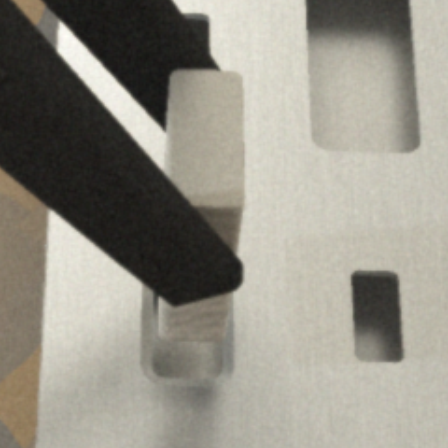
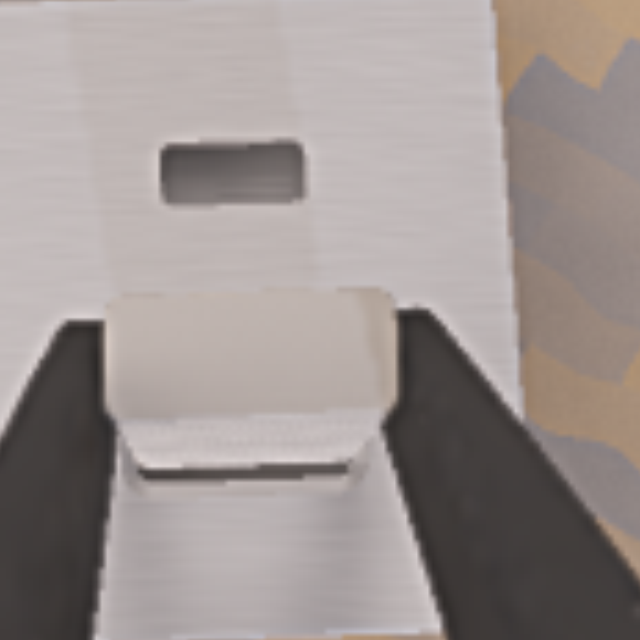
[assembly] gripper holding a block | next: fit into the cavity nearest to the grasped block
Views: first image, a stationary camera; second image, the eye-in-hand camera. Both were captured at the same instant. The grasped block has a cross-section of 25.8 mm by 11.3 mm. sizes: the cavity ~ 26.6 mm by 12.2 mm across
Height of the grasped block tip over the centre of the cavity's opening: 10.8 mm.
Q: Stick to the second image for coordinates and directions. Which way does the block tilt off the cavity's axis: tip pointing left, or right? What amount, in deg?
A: 0°
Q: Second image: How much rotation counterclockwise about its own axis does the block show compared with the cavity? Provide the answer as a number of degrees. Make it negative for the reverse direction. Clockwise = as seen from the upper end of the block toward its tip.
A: 0
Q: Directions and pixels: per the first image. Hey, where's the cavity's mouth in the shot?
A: (187, 309)
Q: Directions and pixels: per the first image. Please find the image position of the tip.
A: (192, 276)
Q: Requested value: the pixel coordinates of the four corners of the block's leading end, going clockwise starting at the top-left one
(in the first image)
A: (159, 213), (224, 215), (226, 343), (158, 341)
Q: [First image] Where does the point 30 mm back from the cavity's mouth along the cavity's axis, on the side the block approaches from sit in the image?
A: (198, 213)
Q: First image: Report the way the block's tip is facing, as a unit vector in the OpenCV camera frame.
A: [-0.01, 0.52, 0.85]
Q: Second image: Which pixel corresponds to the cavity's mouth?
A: (243, 430)
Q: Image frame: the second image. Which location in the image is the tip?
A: (245, 416)
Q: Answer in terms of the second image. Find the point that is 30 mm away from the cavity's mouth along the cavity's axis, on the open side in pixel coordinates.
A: (248, 390)
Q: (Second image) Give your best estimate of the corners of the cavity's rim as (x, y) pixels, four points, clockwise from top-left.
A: (135, 386), (349, 378), (354, 476), (137, 483)
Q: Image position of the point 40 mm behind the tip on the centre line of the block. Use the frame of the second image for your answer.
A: (251, 353)
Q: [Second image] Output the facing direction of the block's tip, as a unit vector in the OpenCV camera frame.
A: [0.01, 0.16, 0.99]
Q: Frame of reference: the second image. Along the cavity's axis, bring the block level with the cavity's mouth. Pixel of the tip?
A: (243, 429)
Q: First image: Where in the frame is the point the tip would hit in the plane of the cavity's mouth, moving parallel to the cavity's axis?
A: (188, 309)
